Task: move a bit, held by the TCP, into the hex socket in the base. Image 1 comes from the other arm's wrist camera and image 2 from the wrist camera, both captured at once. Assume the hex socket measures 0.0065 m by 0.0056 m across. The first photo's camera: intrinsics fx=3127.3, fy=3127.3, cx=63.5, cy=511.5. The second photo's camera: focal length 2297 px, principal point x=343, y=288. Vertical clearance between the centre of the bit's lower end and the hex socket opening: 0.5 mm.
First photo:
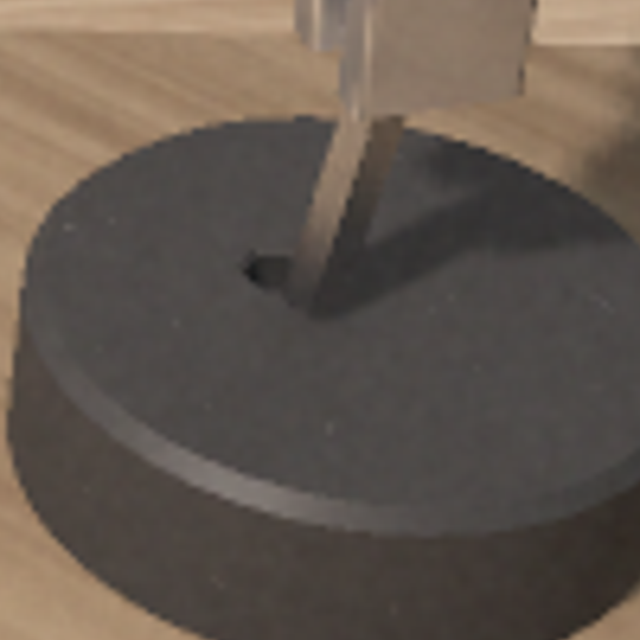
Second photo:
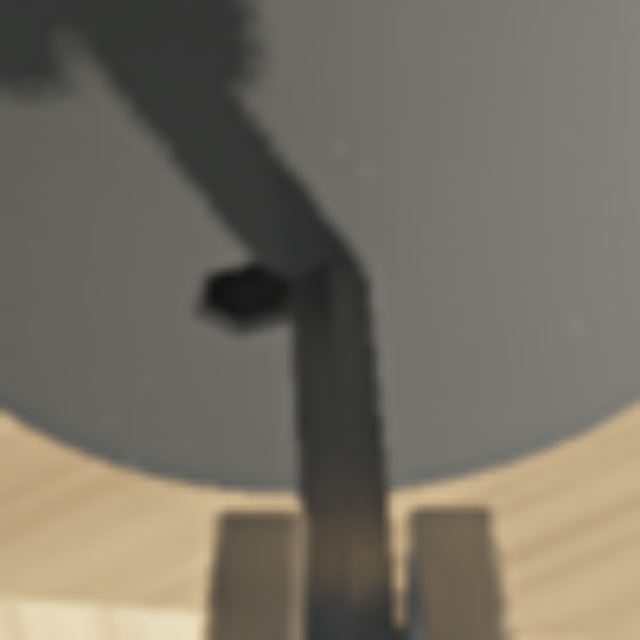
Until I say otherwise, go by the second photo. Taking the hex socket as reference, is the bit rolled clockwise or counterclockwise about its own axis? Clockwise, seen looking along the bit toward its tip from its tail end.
Counterclockwise
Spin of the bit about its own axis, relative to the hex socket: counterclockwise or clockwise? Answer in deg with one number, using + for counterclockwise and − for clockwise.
+11
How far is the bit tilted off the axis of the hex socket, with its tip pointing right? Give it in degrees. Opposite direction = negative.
-1
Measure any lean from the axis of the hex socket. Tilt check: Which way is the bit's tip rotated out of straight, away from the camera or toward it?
The tip is rotated 7° away from the camera.
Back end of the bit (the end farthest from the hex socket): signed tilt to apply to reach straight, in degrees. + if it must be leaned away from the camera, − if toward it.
7°
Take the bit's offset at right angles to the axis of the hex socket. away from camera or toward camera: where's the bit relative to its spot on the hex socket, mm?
toward camera, 1.0 mm
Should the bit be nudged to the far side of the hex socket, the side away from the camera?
Yes
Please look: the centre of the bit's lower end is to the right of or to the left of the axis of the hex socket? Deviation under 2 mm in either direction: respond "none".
Right
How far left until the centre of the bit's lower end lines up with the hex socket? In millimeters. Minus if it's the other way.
+5.6
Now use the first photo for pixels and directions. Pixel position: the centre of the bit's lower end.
x=312, y=300
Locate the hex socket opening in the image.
x=279, y=269
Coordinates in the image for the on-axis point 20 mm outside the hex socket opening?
x=312, y=80
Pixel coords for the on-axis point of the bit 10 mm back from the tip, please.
x=342, y=208
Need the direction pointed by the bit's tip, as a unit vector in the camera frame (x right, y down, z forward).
[-0.22, 0.76, 0.62]
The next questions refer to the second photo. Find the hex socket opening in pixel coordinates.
x=245, y=299
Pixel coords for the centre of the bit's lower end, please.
x=329, y=293
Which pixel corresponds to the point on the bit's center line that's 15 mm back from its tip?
x=340, y=456
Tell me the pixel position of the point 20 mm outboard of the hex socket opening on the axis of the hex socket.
x=246, y=547
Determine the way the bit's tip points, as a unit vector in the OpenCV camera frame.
[-0.05, -0.67, 0.74]
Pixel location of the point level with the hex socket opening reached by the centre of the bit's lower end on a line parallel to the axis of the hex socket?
x=329, y=287
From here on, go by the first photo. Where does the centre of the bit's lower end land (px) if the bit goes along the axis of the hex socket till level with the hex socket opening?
x=311, y=304
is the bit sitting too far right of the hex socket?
yes
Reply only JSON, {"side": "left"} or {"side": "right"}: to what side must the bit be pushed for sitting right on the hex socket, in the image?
{"side": "left"}
